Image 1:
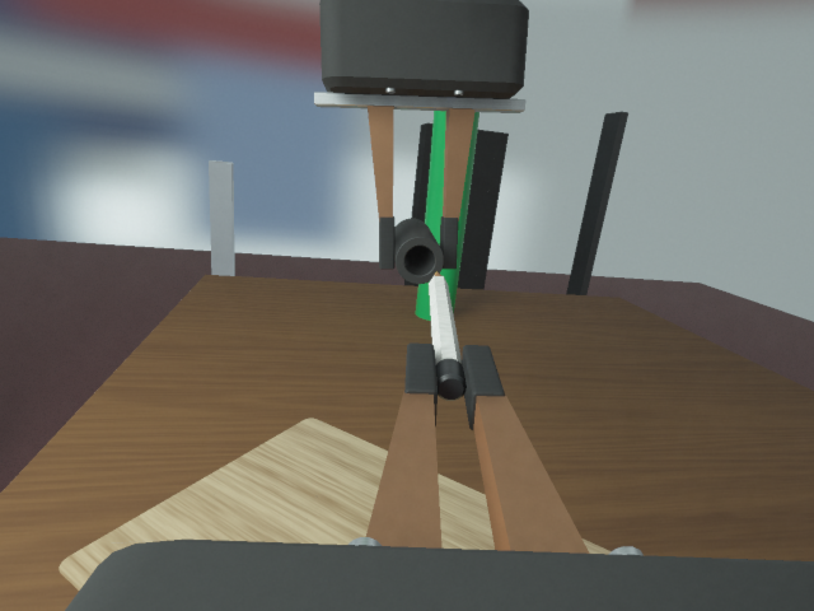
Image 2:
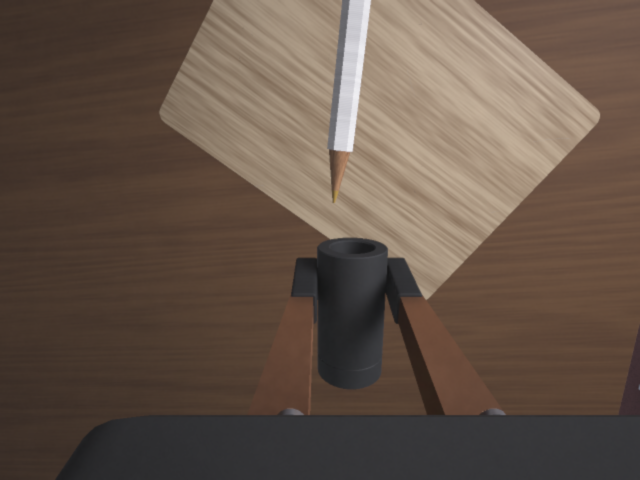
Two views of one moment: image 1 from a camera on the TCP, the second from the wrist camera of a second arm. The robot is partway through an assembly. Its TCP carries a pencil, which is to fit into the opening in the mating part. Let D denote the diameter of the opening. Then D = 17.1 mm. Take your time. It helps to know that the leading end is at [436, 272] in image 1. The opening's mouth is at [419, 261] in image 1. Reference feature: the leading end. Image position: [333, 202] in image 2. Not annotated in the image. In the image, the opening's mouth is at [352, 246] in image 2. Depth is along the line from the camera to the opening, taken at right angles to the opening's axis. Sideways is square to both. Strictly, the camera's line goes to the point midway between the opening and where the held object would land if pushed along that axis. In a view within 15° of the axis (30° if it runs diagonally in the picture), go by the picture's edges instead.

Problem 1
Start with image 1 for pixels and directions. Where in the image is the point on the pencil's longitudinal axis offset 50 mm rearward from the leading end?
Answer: [441, 306]
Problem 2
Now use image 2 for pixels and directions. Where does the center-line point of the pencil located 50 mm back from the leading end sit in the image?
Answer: [350, 56]
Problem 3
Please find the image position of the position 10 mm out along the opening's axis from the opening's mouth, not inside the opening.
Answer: [353, 221]
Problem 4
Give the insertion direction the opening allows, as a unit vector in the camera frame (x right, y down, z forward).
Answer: [0.00, 0.96, 0.30]
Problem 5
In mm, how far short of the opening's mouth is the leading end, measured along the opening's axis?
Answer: 16.8 mm
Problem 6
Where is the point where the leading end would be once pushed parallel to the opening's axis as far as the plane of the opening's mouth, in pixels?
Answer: [333, 245]
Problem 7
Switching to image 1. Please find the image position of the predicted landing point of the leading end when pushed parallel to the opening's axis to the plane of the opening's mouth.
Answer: [432, 263]
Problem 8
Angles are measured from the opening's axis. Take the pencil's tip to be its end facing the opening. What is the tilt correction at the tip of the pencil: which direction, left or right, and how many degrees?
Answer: Left, 5°
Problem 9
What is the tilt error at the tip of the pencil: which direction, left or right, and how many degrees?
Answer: Right, 5°
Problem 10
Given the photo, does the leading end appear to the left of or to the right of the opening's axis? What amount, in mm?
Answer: right, 6.0 mm
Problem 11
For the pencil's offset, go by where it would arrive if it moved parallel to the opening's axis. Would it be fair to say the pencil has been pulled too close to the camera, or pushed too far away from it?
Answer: pushed
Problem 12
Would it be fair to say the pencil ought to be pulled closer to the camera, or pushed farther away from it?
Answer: pulled
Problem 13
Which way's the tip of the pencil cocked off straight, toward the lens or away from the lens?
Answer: Away
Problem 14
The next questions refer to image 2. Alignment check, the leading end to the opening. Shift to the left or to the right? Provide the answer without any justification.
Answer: right
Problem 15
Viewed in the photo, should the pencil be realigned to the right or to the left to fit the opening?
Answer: Right
